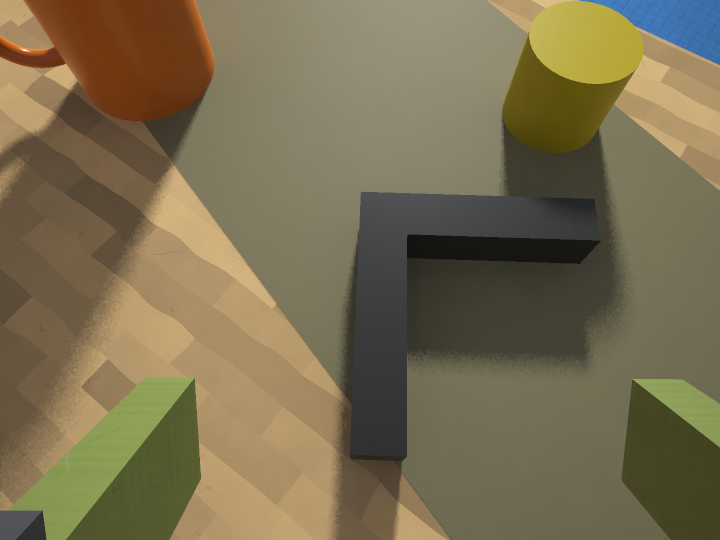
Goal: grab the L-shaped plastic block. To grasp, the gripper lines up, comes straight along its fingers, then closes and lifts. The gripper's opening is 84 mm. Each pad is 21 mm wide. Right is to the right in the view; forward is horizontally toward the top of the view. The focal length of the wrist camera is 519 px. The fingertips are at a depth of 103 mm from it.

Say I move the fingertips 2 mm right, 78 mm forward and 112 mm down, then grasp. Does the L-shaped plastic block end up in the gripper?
Yes

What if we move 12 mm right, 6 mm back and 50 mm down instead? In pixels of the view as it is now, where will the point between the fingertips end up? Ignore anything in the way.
[438, 469]
